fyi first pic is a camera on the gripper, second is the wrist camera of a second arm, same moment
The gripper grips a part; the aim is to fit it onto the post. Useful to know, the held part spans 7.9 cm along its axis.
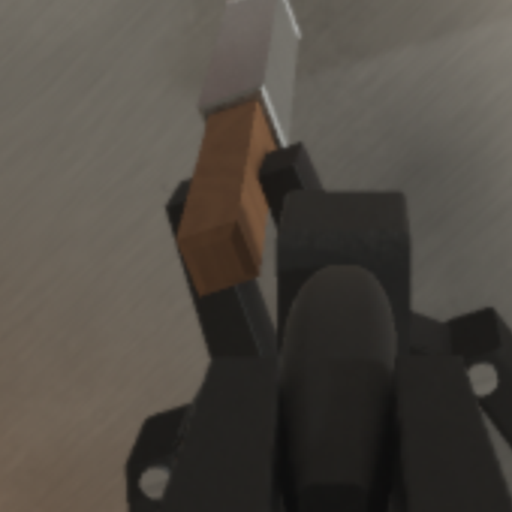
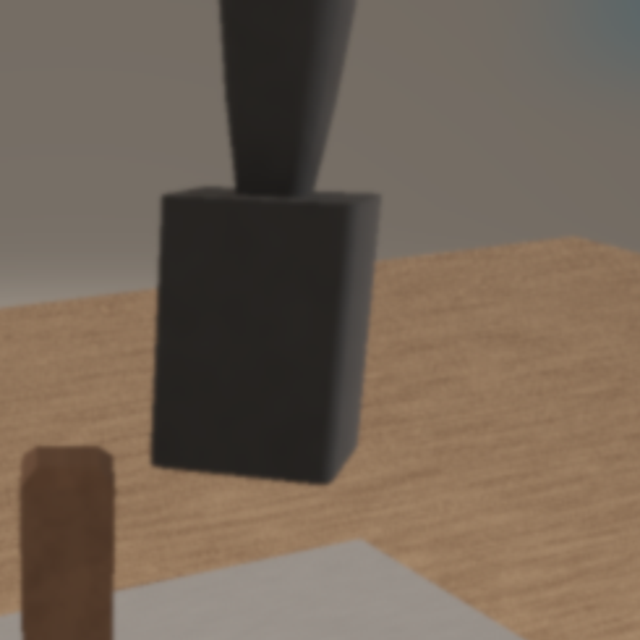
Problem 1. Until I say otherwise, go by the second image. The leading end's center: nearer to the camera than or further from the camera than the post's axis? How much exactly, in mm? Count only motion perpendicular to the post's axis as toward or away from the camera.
nearer, 2 mm
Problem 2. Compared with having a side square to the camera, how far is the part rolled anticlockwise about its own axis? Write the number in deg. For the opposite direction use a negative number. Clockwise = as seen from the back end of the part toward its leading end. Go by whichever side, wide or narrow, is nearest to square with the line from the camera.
-11
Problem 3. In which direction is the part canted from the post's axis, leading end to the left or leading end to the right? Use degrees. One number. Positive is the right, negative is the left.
-1
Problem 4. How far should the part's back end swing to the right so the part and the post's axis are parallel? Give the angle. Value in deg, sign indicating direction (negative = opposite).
-1
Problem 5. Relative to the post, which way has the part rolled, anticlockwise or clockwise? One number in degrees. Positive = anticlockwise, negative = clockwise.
-19
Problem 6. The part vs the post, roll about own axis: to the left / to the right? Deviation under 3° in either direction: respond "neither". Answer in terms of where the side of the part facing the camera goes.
left
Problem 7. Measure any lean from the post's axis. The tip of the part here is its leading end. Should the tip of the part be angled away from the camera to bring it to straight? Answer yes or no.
yes
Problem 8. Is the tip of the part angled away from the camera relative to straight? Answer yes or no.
no
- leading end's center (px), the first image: x=345, y=248
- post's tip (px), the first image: x=217, y=262
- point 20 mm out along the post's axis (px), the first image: x=204, y=330
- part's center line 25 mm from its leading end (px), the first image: x=343, y=308
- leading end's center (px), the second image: x=256, y=457
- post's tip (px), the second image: x=67, y=456
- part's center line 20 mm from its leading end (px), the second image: x=275, y=197
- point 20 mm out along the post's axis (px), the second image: x=67, y=207
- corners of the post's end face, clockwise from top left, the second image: x=37, y=445, x=97, y=445, x=98, y=467, x=36, y=467
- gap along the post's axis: 1 mm
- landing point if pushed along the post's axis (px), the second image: x=255, y=469
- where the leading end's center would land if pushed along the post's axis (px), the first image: x=345, y=245
